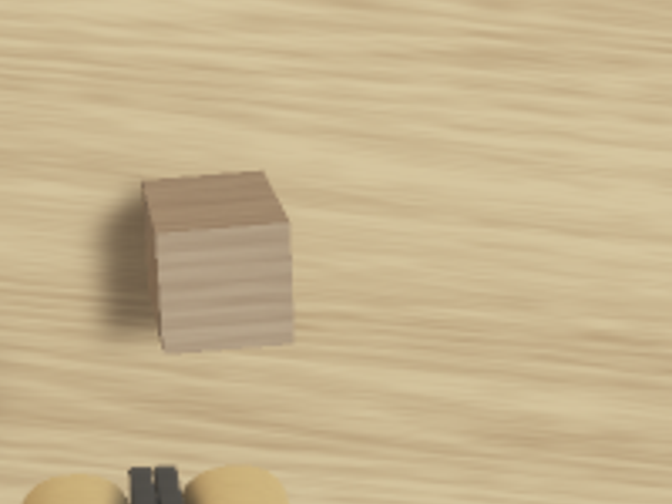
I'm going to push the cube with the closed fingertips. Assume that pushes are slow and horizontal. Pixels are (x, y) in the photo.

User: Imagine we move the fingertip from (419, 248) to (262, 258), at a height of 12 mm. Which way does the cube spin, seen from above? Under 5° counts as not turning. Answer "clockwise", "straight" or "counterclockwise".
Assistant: straight
